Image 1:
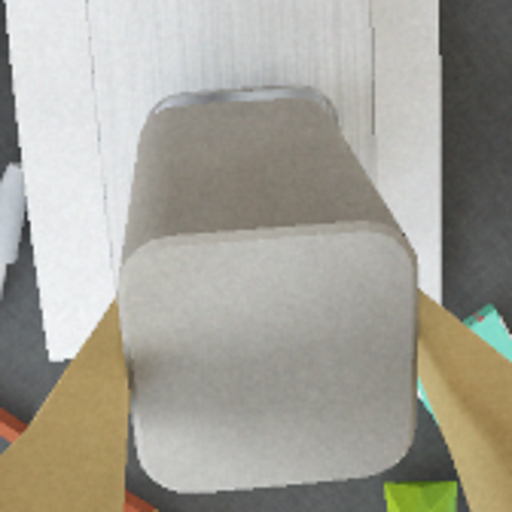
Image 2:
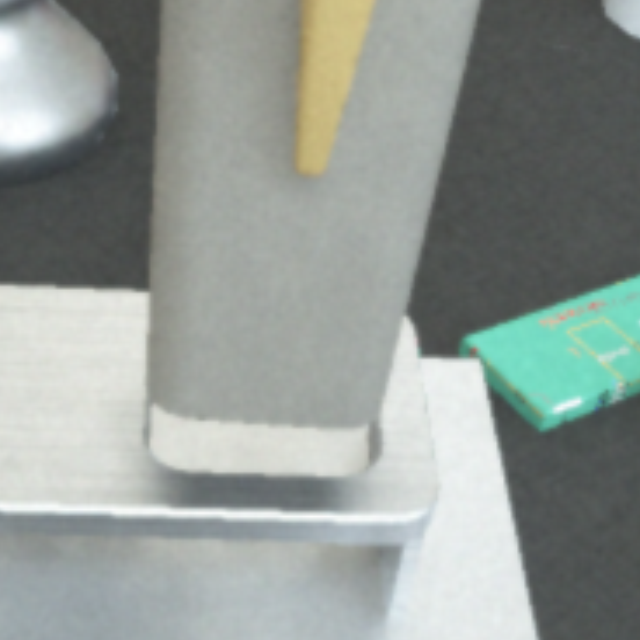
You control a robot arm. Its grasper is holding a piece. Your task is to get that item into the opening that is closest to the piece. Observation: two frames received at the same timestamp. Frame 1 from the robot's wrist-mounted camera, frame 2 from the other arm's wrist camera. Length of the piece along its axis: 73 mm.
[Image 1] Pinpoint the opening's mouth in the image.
(244, 184)
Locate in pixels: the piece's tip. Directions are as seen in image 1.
(240, 194)
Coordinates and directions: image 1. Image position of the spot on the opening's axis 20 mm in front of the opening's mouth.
(251, 211)
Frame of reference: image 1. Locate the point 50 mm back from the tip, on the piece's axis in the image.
(260, 298)
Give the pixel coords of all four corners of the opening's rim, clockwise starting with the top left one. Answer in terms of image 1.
(145, 99), (332, 86), (338, 263), (161, 277)
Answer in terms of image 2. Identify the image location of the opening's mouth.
(262, 393)
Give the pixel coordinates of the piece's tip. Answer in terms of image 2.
(262, 352)
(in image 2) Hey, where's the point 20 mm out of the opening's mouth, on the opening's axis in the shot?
(270, 298)
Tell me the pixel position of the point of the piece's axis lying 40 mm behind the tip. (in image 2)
(292, 131)
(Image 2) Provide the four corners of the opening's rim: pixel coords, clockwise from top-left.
(155, 319), (364, 328), (381, 473), (147, 465)
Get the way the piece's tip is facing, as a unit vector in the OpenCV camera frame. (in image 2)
[-0.12, 0.62, 0.77]
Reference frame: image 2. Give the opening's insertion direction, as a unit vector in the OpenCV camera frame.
[-0.07, 0.62, 0.78]
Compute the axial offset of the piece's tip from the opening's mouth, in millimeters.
10 mm
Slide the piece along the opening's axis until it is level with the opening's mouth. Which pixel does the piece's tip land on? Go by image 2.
(259, 398)
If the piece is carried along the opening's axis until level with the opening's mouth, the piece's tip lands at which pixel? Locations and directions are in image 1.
(237, 181)
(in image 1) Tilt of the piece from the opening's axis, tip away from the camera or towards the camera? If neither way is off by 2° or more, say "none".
towards
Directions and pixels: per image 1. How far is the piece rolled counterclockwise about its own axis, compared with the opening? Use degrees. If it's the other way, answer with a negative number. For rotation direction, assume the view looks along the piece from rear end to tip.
0
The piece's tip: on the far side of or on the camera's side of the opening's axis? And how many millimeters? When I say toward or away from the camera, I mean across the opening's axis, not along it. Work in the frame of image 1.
camera's side, 1 mm
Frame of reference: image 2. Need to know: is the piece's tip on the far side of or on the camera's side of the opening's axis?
camera's side
